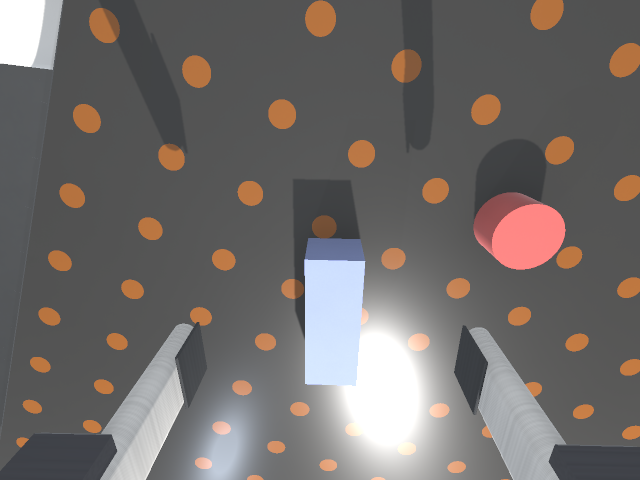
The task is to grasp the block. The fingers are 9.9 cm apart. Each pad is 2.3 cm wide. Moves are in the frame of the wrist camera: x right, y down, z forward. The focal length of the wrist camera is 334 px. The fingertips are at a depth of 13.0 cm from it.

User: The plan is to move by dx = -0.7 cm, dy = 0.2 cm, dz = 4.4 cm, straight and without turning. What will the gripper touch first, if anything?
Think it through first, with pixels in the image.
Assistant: Path of the gripper's tip: (329, 347) to (313, 324)
Height above the table: 6.4 cm to 2.4 cm
Nothing is in the way.
Answer: Nothing

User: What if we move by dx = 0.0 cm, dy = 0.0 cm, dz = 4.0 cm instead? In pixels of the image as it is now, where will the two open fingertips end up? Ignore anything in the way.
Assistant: (231, 320) and (424, 323)

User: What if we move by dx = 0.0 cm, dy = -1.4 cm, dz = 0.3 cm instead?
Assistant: (206, 309) and (454, 312)
